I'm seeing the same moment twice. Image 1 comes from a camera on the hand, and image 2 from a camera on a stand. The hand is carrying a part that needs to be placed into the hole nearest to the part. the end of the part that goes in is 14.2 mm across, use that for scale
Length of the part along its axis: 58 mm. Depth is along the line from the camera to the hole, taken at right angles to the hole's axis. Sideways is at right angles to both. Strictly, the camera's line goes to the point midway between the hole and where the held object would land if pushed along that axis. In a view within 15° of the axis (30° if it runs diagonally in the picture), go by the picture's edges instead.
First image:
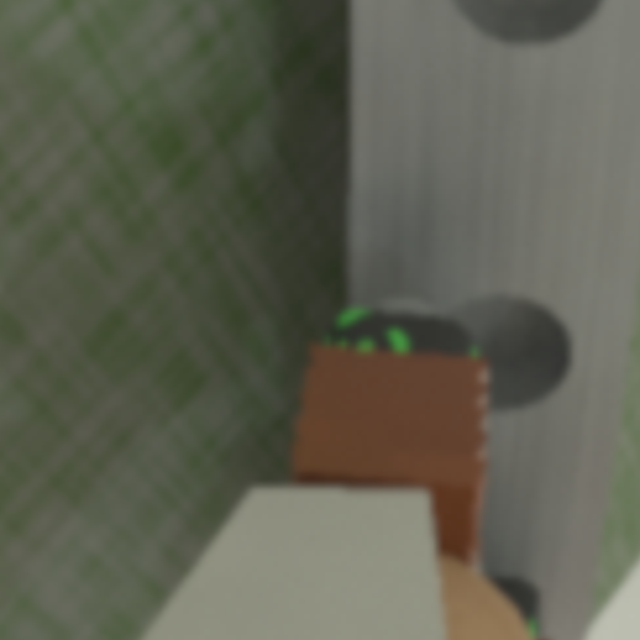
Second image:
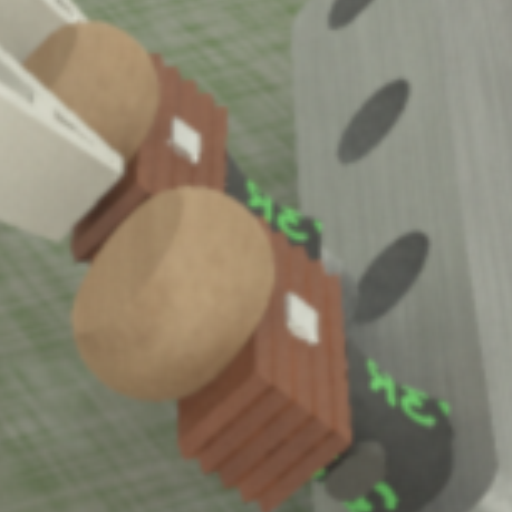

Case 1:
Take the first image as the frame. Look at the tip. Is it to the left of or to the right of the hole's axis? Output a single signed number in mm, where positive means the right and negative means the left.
-11

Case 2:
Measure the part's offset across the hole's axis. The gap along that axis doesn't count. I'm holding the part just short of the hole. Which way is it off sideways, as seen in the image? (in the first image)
Left.

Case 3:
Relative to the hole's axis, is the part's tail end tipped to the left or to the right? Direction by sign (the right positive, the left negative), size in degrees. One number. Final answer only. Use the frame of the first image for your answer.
0.0

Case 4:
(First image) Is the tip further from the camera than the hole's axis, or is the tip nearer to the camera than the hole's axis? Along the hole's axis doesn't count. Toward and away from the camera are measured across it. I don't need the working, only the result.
Nearer

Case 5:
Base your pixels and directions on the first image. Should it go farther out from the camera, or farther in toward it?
Farther out from the camera, 2 mm.

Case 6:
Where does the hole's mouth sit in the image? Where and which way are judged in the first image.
(500, 354)

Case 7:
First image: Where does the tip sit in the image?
(402, 337)

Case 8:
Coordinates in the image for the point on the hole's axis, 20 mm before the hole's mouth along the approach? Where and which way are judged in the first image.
(502, 472)

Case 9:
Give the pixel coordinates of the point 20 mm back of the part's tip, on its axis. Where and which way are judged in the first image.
(392, 454)

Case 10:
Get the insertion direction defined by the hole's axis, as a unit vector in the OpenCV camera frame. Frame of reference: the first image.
[0.02, -0.42, 0.91]

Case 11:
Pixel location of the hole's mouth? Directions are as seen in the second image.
(388, 278)

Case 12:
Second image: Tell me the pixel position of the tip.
(333, 318)

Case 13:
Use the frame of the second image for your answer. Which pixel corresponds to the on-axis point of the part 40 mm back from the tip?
(126, 161)

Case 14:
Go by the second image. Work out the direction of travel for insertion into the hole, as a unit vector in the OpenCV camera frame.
[0.78, 0.49, 0.38]

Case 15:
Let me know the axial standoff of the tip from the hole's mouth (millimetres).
0 mm

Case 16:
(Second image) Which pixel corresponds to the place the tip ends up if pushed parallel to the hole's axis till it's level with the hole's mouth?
(334, 318)

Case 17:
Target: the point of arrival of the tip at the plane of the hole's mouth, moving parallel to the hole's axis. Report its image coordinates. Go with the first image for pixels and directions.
(402, 336)
